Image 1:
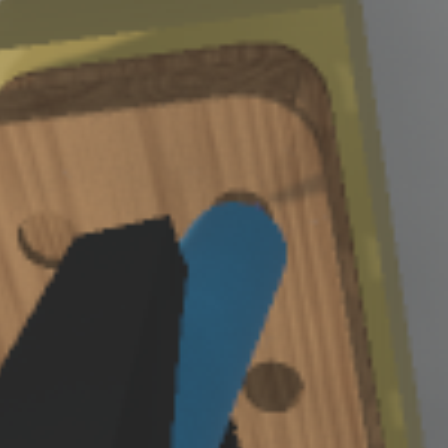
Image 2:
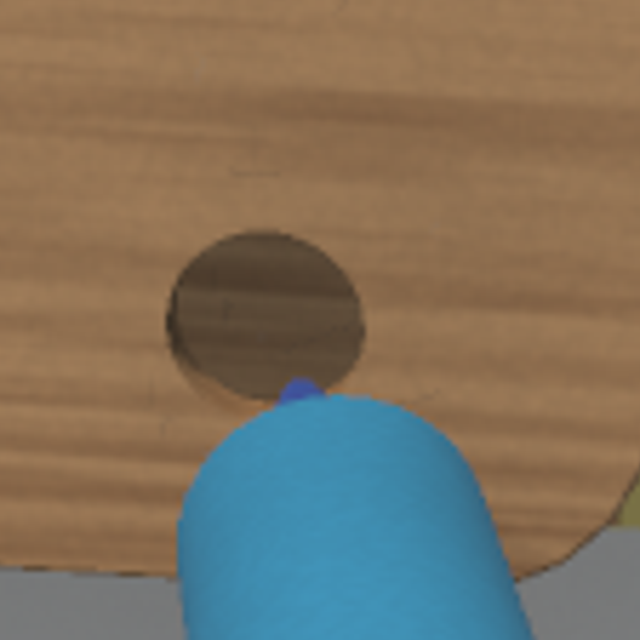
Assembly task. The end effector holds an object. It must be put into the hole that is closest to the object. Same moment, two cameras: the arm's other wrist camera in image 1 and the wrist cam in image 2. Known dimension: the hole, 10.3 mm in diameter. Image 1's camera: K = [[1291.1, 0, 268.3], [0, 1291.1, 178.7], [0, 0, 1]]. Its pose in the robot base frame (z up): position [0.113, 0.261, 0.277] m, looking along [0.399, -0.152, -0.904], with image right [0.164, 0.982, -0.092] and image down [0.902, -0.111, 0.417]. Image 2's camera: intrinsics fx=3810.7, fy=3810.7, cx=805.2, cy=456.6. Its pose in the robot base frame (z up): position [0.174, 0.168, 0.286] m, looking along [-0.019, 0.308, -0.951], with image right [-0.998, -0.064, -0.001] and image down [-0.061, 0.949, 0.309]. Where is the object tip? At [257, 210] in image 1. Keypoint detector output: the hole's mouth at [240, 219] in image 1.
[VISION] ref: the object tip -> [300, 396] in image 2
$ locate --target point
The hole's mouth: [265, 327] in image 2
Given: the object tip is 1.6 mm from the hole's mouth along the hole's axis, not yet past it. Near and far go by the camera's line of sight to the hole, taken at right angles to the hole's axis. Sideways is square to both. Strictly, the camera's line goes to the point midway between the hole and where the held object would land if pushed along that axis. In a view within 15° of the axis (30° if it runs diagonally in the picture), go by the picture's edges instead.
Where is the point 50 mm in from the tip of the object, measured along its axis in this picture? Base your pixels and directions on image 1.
[201, 319]
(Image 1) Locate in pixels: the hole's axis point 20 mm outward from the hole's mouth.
[225, 281]
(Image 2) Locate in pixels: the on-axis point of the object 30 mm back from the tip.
[346, 598]
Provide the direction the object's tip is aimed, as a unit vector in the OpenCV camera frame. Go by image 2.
[-0.19, -0.31, 0.93]
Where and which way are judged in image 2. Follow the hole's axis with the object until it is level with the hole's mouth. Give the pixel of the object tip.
[304, 387]
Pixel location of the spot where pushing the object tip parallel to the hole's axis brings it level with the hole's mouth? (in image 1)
[258, 205]
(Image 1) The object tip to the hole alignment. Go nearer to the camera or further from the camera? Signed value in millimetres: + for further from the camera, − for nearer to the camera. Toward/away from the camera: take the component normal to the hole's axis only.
3
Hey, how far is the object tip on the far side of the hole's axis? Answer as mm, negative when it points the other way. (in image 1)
-3
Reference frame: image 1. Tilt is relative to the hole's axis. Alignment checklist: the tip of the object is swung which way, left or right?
right
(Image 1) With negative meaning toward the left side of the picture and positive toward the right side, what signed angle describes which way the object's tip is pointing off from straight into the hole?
+4°
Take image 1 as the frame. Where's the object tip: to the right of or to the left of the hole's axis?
right
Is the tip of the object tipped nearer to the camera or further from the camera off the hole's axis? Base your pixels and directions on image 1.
further
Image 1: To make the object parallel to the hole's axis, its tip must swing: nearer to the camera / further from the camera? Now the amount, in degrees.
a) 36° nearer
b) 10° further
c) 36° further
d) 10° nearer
d
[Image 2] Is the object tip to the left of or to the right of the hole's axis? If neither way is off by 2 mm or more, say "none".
right
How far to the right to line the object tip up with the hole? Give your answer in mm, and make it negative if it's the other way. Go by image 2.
-3
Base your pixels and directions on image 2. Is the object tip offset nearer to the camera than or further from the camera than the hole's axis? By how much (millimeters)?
further, 2 mm
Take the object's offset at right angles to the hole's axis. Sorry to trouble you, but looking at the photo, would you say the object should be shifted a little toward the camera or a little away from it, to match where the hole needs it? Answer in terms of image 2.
toward
